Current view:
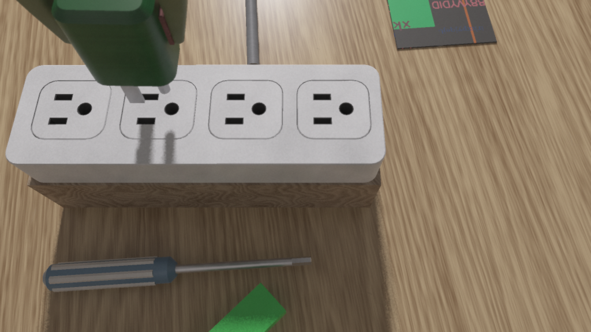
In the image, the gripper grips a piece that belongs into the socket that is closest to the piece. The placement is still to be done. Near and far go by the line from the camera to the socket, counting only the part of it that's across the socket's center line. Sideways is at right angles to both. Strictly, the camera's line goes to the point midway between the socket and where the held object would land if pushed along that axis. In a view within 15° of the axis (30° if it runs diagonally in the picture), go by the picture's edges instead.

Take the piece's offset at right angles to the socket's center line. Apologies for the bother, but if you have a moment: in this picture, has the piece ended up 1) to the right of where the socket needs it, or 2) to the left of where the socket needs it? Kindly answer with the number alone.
1
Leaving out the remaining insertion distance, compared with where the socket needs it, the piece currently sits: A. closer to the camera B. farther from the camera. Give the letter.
B
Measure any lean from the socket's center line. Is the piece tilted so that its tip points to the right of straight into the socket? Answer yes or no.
no
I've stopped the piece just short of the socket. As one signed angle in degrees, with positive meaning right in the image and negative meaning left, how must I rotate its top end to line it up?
-2°
